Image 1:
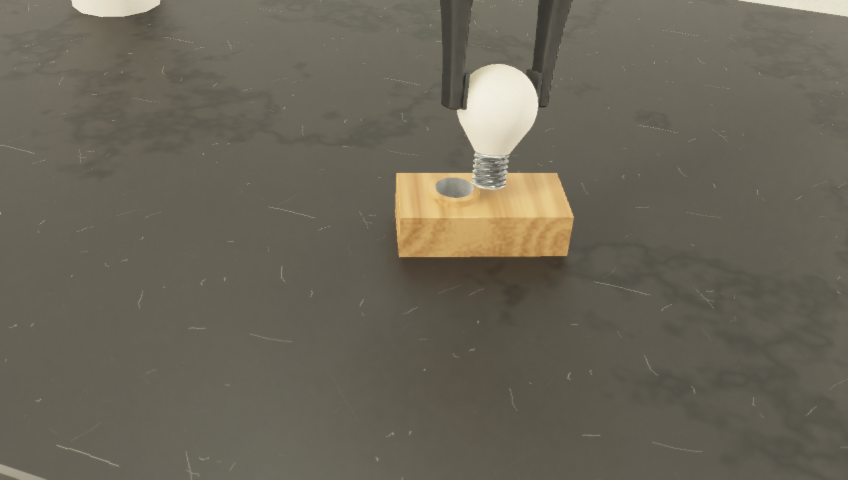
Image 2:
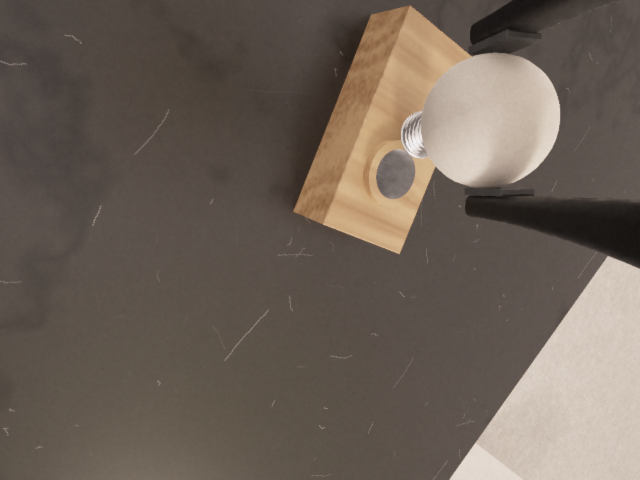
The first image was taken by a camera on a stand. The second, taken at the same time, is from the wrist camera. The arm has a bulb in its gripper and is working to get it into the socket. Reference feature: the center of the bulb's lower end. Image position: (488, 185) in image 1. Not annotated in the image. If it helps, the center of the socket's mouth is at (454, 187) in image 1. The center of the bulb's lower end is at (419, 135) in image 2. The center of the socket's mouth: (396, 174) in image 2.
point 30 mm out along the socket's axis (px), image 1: (458, 132)
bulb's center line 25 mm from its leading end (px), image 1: (493, 134)
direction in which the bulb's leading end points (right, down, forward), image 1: [-0.08, 0.94, 0.34]
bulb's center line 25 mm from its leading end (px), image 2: (459, 127)
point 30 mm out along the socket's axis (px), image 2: (456, 186)
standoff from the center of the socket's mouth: 2.2 mm
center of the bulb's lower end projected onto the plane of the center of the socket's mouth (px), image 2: (415, 135)
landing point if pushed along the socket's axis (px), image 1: (487, 189)
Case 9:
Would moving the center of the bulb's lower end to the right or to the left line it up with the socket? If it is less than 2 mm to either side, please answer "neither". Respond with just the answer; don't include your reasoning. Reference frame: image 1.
left
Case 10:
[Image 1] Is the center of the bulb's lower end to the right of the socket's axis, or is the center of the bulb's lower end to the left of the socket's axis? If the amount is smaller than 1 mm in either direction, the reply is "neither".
right
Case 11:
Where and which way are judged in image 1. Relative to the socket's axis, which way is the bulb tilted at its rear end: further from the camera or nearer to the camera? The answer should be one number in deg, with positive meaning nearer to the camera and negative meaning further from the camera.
-16
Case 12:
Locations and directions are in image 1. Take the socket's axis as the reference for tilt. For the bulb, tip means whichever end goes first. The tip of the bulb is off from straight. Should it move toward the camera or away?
away
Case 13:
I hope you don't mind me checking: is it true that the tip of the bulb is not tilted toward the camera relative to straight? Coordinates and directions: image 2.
Yes
